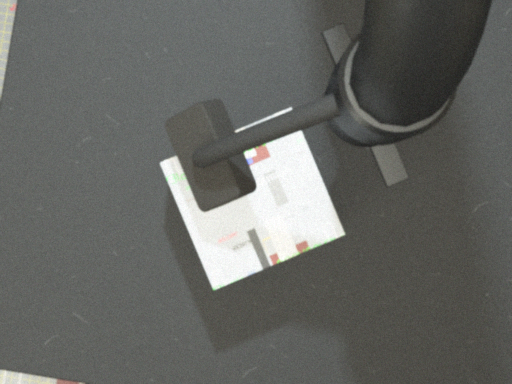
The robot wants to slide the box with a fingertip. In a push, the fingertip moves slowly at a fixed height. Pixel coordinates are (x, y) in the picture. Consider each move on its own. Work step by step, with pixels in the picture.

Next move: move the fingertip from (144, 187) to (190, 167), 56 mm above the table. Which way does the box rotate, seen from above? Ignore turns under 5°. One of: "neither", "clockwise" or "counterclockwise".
Center of mass: (252, 198)
Looking along the push, its line passes 39 mm left of the center of mass.
Pushing on the left turns it clockwise.
Answer: clockwise

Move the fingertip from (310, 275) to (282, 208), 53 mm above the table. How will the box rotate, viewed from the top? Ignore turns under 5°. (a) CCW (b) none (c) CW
Center of mass: (252, 198)
Looking along the push, its line passes 18 mm right of the center of mass.
Pushing on the right turns it counterclockwise.
Answer: a

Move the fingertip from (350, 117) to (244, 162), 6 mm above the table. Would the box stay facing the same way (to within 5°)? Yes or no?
Center of mass: (252, 198)
Looking along the push, its line passes 30 mm right of the center of mass.
Pushing on the right turns it counterclockwise.
Answer: No

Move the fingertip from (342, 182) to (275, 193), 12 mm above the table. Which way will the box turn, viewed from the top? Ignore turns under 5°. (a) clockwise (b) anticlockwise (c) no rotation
Center of mass: (252, 198)
Looking along the push, its line passes 1 mm right of the center of mass.
That leaves almost no lever to turn it.
Answer: c

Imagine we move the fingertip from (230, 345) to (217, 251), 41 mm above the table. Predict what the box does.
Center of mass: (252, 198)
Looking along the push, its line passes 32 mm left of the center of mass.
Pushing on the left turns it clockwise.
Answer: It slides, and turns clockwise by about 20° (seen from above).
